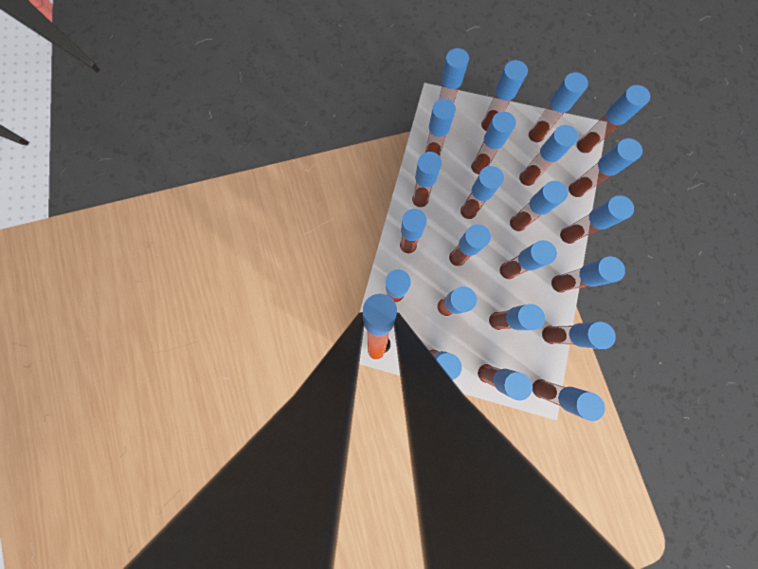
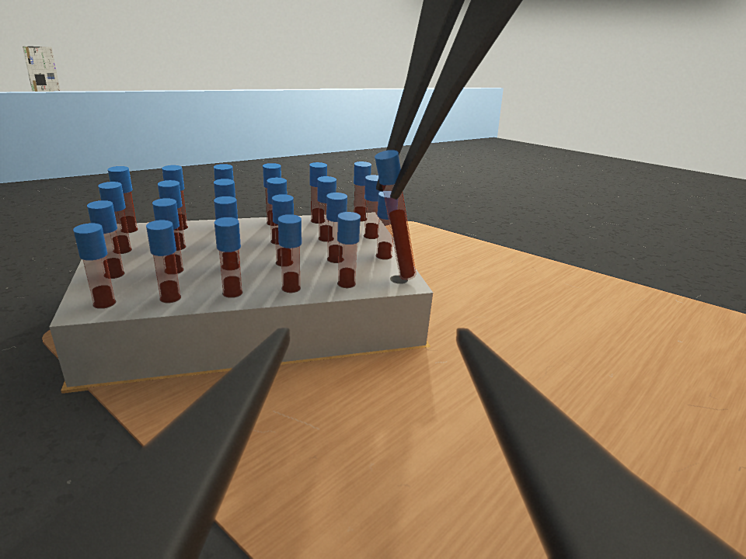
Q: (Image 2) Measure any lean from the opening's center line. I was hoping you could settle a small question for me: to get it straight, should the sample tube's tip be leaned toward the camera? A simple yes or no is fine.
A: Yes

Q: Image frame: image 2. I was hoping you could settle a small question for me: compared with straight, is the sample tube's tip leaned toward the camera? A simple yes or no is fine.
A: No

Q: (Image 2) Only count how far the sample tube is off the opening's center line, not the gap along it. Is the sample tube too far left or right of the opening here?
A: right

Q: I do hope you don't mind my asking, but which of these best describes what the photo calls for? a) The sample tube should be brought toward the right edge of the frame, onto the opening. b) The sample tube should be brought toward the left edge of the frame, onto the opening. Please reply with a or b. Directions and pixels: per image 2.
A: b

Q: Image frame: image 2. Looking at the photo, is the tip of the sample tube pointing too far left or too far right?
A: It's pointing too far right.

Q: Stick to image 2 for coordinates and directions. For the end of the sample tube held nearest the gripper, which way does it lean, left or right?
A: left

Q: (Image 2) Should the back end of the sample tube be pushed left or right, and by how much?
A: Right, 13°
